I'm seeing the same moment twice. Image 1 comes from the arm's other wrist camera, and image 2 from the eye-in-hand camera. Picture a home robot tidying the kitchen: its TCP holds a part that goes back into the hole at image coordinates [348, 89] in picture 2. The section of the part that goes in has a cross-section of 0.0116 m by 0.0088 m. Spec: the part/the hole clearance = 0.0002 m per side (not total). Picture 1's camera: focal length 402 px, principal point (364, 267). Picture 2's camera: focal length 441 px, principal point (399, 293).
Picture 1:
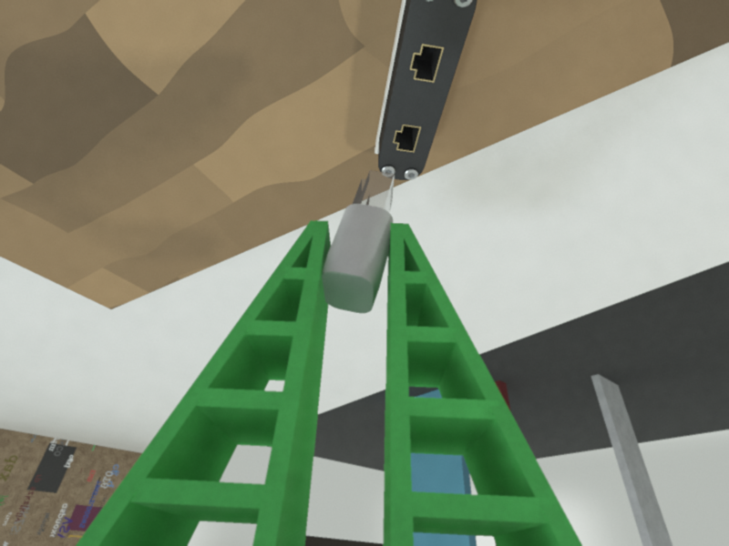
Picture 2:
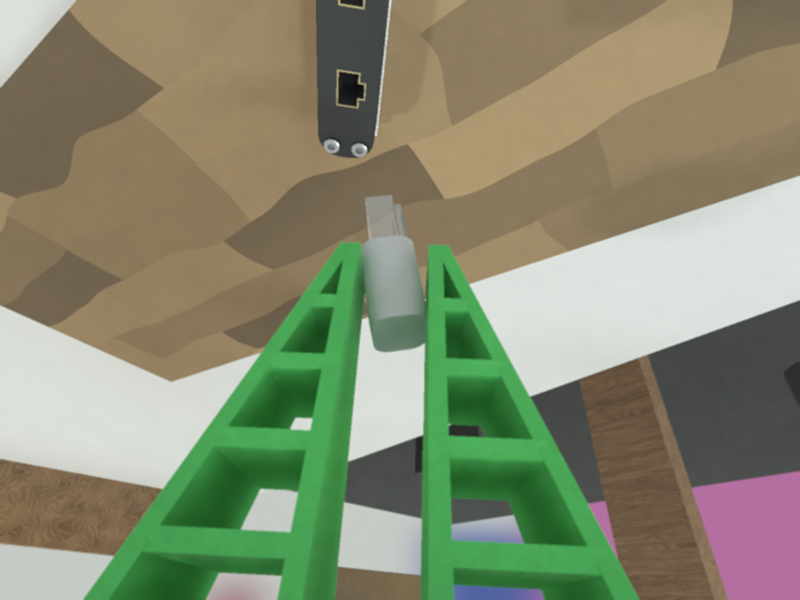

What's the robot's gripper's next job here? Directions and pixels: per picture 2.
Tilt the part's tail end 11° to the left, pivoting on its leading end. Turn it 8° clockwise, as seen from its tail end. Shift the part 14.8 mm to the left and 5.9 mm further from the camera. Then slide it straight in.
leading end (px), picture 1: (381, 188)
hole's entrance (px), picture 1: (428, 63)
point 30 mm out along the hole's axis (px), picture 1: (432, 110)
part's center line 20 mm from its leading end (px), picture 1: (364, 240)
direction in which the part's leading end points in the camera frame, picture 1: [0.23, -0.76, 0.60]
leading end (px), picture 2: (379, 212)
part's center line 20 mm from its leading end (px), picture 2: (389, 274)
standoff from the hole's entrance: 64.4 mm
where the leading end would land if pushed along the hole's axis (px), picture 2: (393, 83)
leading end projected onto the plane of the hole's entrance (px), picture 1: (384, 70)
